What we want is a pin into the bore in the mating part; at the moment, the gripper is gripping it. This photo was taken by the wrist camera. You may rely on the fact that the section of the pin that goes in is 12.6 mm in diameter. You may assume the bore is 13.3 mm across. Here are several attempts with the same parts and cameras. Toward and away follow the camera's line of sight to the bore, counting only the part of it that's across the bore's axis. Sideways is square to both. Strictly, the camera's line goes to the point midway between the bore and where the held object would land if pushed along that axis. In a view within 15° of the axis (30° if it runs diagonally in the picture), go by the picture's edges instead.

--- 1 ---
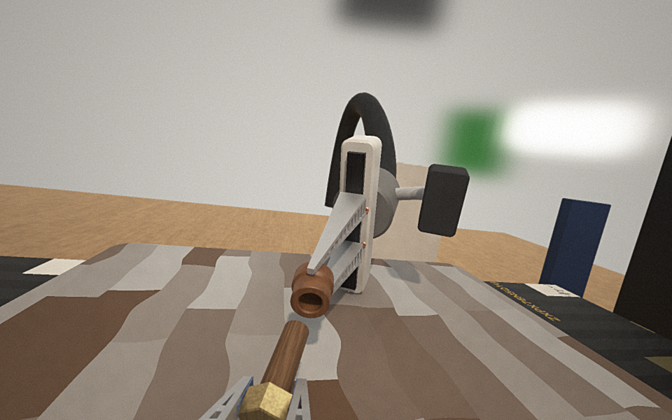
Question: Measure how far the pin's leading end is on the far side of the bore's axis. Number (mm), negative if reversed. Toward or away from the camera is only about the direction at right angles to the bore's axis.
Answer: 2

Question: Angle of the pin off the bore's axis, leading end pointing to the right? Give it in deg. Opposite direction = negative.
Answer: 8

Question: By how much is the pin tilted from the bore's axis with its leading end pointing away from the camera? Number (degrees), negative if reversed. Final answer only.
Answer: -2

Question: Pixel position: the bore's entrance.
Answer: (310,303)

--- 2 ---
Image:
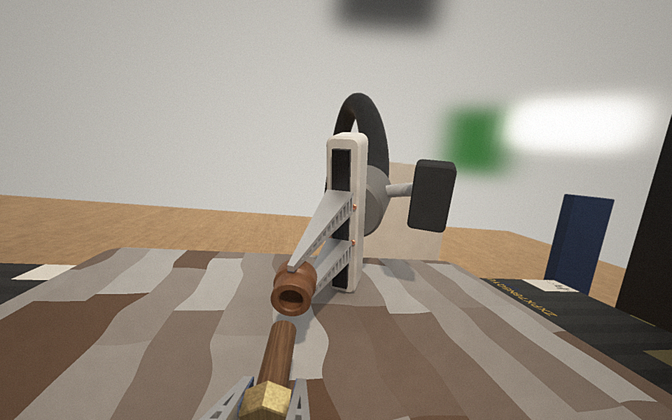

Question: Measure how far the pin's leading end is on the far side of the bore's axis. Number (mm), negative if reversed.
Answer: 4

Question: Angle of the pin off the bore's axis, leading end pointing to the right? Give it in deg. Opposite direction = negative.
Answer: -2

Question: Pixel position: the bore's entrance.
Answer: (290,301)

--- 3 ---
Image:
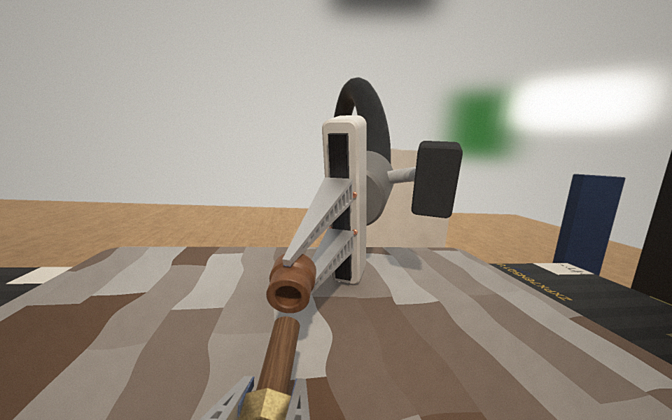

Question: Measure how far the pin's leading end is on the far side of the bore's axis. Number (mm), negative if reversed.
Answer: 8

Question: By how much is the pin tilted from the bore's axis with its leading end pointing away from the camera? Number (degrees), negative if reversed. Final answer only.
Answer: -7

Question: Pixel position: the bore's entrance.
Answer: (287,297)

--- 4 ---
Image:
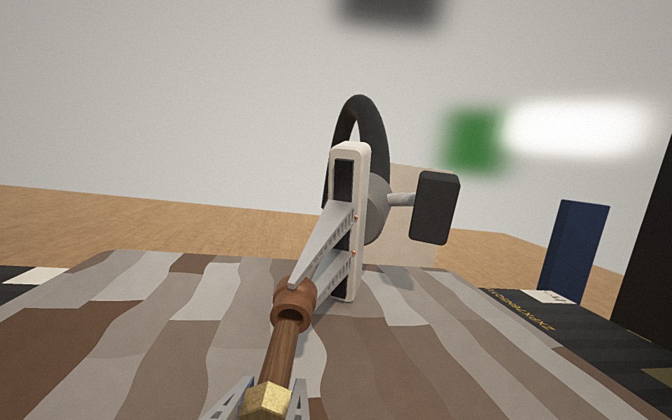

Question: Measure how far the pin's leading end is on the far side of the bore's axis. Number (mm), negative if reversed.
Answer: -3

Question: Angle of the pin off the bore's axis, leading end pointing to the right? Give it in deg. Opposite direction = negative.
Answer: 0

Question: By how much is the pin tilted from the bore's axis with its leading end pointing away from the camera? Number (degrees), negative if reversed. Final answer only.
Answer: 0

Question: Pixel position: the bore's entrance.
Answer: (290,319)

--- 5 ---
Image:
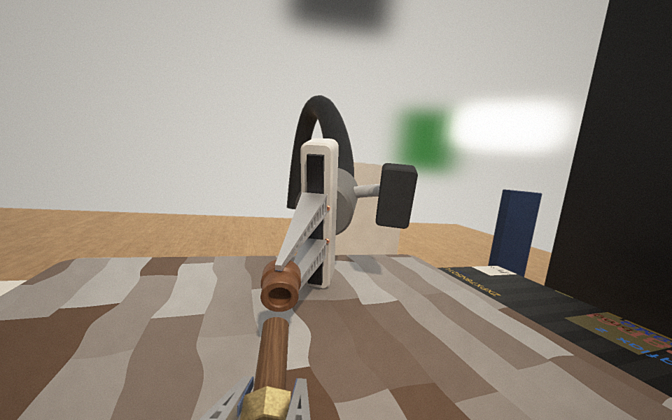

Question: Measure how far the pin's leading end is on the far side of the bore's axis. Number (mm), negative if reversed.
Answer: -6

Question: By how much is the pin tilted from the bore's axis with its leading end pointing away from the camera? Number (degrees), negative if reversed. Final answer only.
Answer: -7

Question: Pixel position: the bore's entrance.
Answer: (279,297)

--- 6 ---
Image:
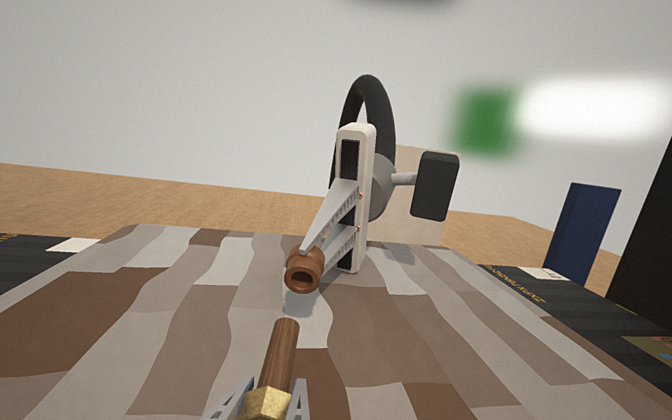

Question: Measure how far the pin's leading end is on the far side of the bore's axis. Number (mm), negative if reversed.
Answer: -2

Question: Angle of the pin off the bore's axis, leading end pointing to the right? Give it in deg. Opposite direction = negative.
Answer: -1

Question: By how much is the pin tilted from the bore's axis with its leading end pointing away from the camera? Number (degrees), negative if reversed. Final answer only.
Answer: -2

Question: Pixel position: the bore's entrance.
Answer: (301,280)

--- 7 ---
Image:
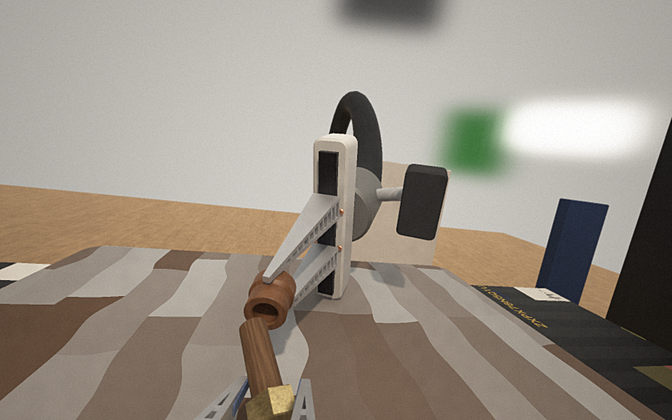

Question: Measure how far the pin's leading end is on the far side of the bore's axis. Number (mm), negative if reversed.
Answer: 0

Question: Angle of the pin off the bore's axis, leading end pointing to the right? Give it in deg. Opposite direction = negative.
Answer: -29

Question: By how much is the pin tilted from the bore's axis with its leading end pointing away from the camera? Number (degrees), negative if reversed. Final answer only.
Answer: -2

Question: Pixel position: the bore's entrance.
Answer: (264,314)

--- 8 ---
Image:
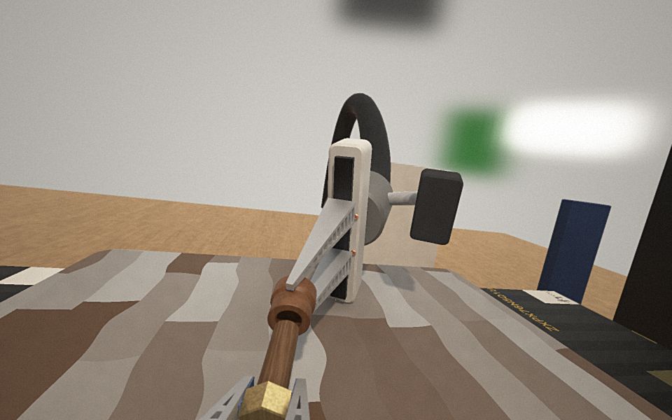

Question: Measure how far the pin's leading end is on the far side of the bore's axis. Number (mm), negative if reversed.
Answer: 0

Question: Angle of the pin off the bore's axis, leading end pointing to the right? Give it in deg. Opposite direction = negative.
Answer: 0

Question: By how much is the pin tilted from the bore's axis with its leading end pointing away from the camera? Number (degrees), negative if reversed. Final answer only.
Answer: 0

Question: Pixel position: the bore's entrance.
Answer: (288,321)
